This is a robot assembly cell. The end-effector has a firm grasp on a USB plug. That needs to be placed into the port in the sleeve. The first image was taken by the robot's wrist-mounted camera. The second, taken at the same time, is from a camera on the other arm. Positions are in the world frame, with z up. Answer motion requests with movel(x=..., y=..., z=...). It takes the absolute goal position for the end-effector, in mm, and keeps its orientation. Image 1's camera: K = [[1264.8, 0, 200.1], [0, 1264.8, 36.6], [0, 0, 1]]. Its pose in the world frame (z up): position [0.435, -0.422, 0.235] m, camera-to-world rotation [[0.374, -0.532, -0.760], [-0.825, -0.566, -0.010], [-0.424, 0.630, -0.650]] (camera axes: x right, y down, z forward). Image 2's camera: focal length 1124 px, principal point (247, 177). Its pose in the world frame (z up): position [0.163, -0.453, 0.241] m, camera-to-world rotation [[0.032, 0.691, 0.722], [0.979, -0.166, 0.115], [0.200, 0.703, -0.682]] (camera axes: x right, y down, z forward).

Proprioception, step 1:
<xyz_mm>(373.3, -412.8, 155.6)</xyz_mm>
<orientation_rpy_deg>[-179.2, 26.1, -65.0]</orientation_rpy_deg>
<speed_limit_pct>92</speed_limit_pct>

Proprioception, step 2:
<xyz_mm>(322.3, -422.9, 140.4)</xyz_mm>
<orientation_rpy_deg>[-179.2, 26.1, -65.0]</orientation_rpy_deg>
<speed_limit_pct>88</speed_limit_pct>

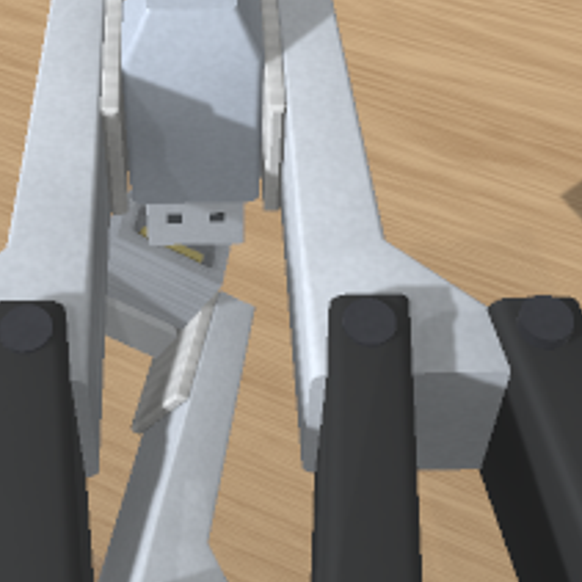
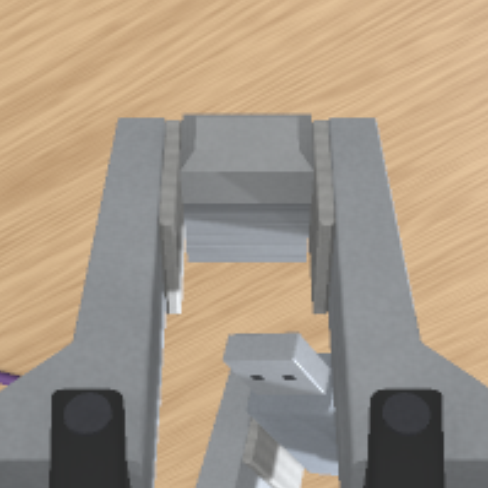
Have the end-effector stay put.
movel(x=322.3, y=-422.9, z=140.4)
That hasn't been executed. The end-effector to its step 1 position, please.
movel(x=373.3, y=-412.8, z=155.6)
